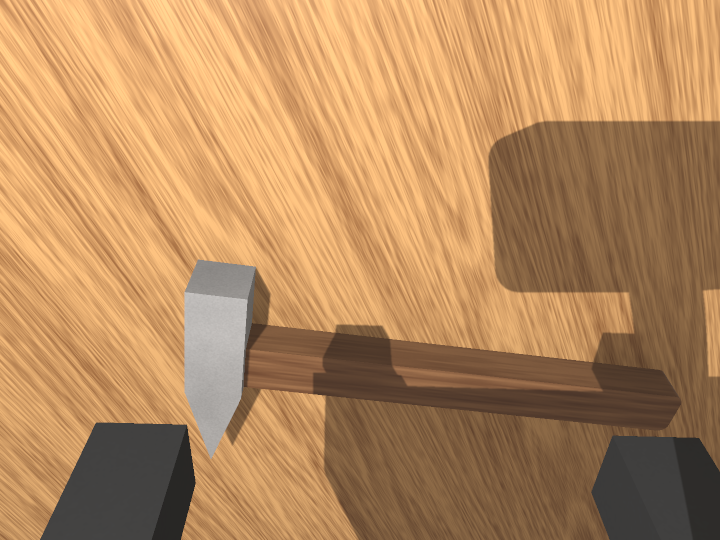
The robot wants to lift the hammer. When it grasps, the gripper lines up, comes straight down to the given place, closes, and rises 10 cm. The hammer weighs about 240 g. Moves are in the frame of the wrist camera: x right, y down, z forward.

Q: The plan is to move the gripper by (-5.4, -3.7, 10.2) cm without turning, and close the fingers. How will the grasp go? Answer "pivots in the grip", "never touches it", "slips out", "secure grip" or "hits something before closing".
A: never touches it

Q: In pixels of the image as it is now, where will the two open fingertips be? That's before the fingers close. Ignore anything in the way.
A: (113, 243) and (314, 250)

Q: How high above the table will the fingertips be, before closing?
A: 1.5 cm

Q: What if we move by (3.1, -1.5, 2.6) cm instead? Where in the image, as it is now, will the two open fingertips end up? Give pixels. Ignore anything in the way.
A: (383, 340) and (702, 349)

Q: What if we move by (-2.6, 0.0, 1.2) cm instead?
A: (61, 434) and (430, 443)

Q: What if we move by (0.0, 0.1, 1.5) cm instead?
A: (214, 432) and (568, 441)

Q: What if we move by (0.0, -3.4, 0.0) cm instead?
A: (191, 236) and (601, 250)

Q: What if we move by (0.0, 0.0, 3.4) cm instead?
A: (235, 404) and (539, 412)

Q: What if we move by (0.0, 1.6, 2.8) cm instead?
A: (230, 492) and (546, 499)

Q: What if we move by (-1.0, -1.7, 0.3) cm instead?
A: (135, 345) and (533, 357)
